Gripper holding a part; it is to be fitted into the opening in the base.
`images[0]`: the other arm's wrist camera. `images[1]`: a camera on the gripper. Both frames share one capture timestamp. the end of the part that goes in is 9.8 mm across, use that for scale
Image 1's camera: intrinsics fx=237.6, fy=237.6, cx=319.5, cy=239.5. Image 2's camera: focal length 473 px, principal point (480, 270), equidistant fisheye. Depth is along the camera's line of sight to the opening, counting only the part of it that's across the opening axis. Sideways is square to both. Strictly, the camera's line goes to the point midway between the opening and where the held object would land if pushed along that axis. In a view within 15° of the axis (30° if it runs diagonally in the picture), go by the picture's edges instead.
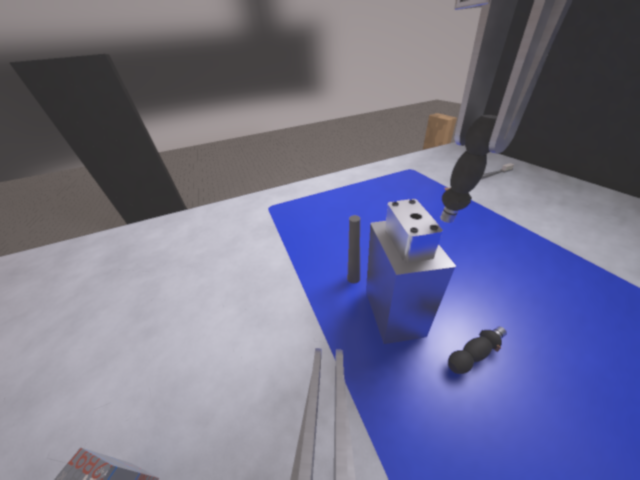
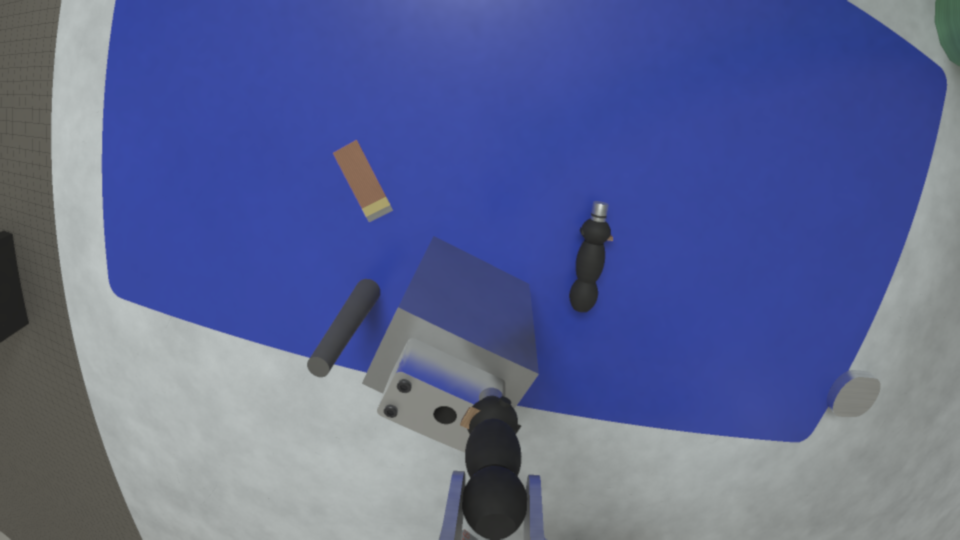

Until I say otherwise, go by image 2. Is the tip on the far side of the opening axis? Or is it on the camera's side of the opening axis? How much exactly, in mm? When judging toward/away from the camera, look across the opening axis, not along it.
camera's side, 13.3 mm
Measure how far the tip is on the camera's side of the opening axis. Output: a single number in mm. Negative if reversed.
13.3
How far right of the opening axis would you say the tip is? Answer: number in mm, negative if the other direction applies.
17.6
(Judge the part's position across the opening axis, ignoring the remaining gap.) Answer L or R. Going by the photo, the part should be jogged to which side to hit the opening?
L
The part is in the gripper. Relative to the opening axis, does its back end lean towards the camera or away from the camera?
towards
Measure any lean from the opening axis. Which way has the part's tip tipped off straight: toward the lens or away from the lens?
Away from the lens, by 6°.
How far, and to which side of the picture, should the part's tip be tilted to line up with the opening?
2° to the right
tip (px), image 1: (446, 219)
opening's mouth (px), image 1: (416, 216)
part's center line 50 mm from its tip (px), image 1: (475, 153)
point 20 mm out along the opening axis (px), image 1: (420, 194)
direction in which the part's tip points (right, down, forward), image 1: [-0.04, 0.79, 0.62]
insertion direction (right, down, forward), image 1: [0.08, 0.77, 0.63]
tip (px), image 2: (491, 397)
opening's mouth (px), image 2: (445, 415)
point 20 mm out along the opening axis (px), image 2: (439, 447)
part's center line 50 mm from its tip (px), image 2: (493, 478)
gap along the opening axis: 1.7 mm
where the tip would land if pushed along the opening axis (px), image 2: (491, 395)
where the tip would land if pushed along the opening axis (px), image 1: (446, 221)
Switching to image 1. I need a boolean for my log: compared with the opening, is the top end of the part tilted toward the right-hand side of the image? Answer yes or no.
yes
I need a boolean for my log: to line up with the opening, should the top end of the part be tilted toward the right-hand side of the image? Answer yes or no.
no
